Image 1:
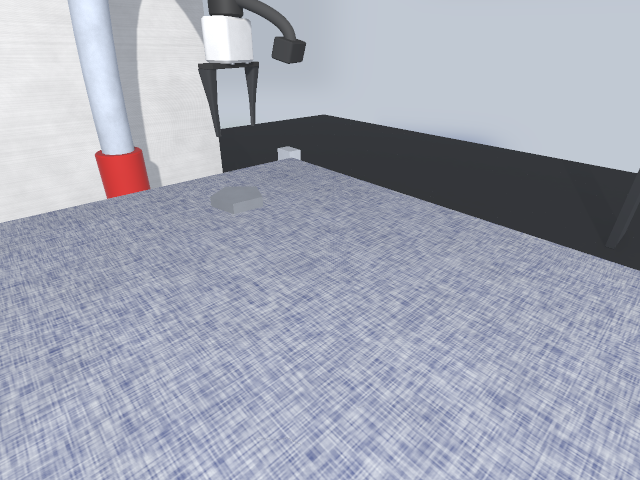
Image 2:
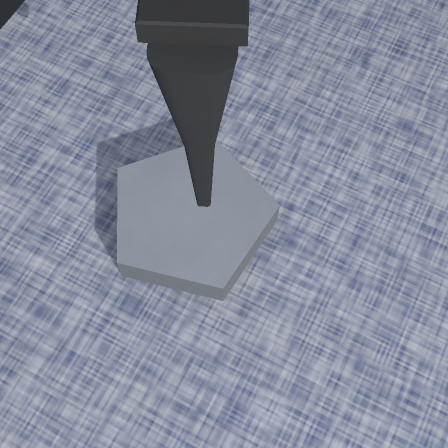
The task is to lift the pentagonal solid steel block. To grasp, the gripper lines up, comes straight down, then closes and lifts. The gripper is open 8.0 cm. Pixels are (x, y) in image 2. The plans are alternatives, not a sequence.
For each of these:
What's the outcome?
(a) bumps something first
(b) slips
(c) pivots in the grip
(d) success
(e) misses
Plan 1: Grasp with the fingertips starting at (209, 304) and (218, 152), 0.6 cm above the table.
a
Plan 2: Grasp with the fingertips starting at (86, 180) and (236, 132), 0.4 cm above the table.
e
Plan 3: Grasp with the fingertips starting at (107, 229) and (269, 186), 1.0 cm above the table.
d
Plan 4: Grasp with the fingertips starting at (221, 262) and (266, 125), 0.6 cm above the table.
a
